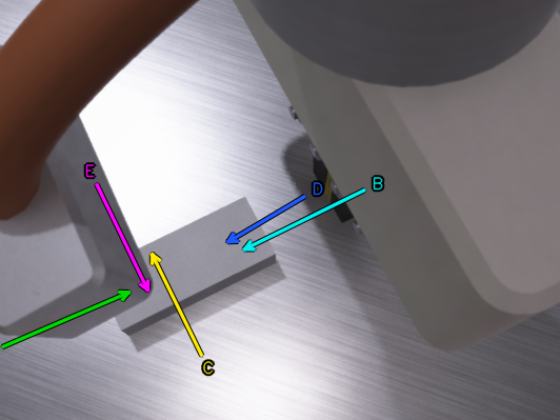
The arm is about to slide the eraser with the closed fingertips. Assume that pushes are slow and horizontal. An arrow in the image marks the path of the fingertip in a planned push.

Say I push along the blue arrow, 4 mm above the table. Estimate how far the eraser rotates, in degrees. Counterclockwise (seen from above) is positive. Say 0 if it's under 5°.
0
